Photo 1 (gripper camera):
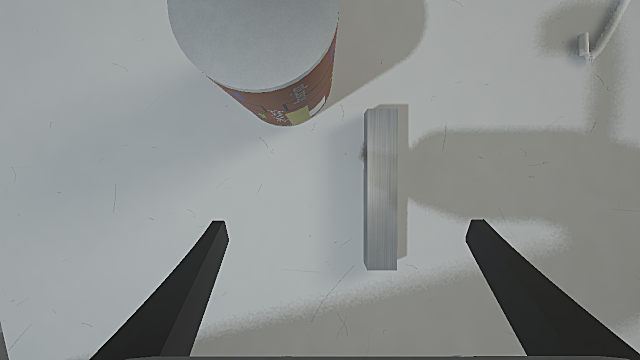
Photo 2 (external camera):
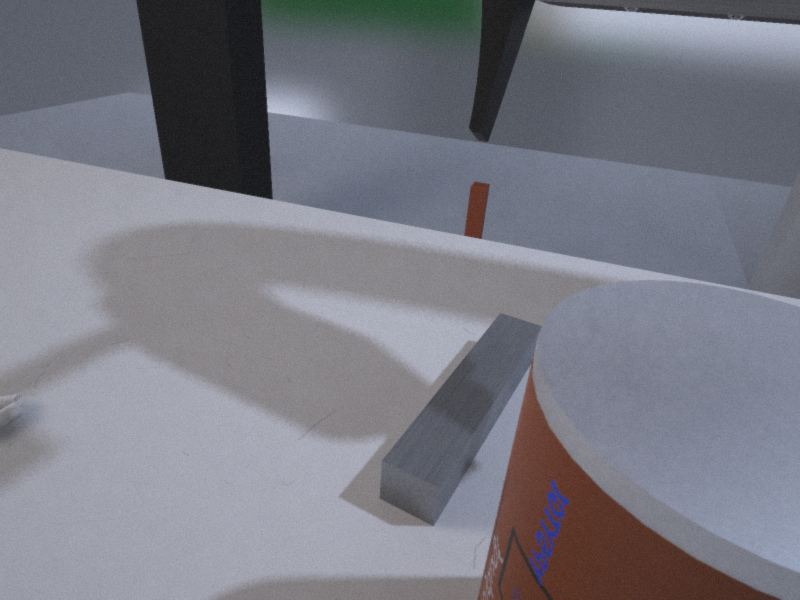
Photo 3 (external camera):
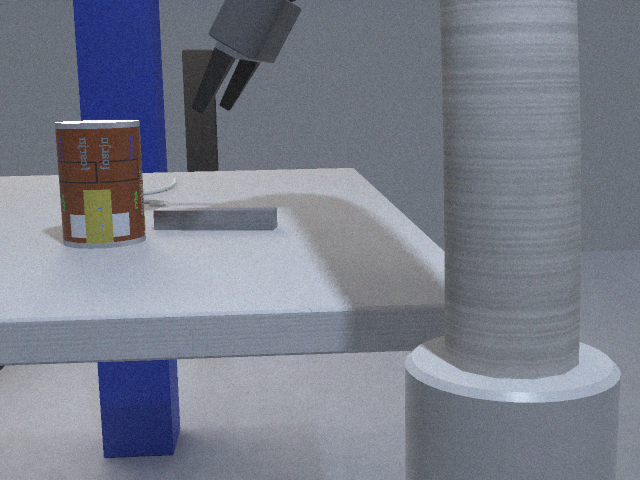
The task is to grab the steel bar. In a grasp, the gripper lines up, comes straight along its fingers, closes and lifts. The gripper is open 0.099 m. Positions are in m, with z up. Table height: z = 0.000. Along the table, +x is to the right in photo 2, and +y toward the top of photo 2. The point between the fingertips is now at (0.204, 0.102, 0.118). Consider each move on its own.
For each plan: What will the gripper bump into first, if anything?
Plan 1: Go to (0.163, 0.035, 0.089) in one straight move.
The can
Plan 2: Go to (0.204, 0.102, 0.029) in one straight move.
Nothing
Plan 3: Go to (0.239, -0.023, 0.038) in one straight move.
The can
